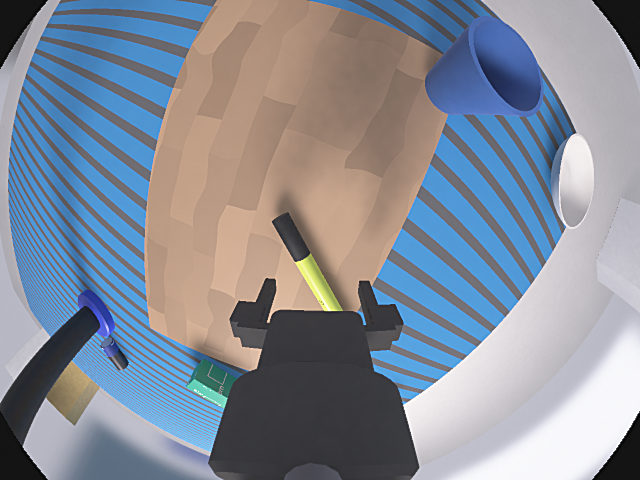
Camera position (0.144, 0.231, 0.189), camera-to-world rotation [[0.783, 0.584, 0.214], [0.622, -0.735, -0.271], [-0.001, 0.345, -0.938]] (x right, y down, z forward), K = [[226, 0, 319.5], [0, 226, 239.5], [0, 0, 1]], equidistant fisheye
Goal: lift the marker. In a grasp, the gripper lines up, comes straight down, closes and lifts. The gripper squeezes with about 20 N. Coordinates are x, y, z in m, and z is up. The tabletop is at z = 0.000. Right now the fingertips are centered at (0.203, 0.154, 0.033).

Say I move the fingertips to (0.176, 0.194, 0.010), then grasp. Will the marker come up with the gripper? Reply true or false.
false

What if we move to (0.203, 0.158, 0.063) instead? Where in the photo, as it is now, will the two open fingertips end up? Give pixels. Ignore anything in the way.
(272, 303) and (368, 305)

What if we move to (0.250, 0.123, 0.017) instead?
(301, 322) and (368, 322)
